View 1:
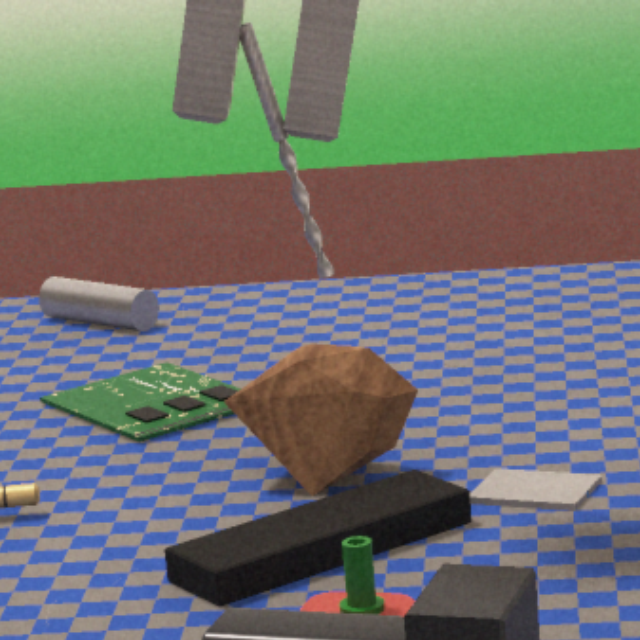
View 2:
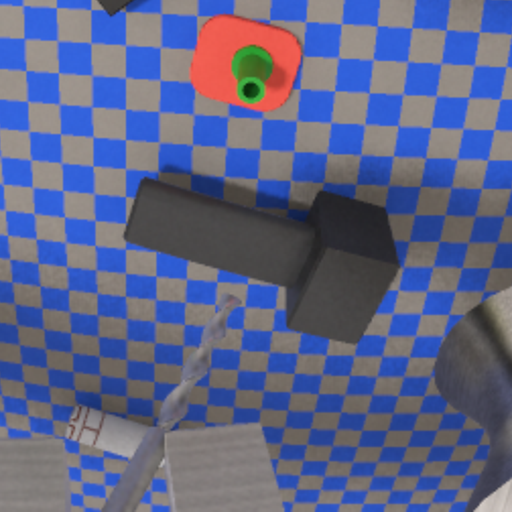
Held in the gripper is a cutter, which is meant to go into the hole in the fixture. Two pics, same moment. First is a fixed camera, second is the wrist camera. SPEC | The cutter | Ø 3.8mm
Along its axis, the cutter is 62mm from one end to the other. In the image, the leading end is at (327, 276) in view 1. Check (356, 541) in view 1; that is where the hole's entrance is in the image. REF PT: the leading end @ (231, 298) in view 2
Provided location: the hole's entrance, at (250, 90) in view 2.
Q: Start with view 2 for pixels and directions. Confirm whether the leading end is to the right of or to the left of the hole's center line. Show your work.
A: Leading end at (231, 298), hole at (250, 90)
Gap along the axis ≈ 71.0 mm
Pushed straight in, it lands at (245, 124)
Its miss has a component of 4.0 px to the left
Scale that way ≈ 3.93 px/mm
Offset = 4.0 / 3.93 = 1.0 mm
So: left

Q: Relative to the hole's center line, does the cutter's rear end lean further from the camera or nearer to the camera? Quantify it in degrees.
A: 1° nearer

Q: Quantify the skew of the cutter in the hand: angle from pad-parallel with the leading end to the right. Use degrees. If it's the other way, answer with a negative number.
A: +27

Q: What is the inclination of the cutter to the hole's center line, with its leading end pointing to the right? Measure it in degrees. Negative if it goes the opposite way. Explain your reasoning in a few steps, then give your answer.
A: Leading end at (231, 298)
30 mm back along its center line: (171, 415)
If it were straight, that would be at (219, 426)
The difference has a component of 49.4 px to the left
At about 7.09 px/mm, that's 49.4 / 7.09 = 7.0 mm
Its rear end leans asin(7.0 / 30) = 13° that way, so its leading end points to the right
So: +13

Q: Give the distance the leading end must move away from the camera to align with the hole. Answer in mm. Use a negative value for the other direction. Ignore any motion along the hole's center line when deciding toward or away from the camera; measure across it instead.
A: -9.6

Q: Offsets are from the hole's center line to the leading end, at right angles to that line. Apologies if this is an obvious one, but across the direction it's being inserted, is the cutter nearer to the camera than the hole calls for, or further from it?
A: further
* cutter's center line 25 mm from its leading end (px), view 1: (293, 176)
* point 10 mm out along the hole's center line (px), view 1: (353, 504)
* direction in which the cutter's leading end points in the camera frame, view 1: [0.31, 0.90, 0.30]
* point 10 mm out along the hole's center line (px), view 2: (250, 106)
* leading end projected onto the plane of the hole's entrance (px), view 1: (350, 555)

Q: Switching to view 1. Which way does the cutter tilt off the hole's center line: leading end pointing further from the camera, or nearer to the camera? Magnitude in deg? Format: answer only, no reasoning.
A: 2° nearer
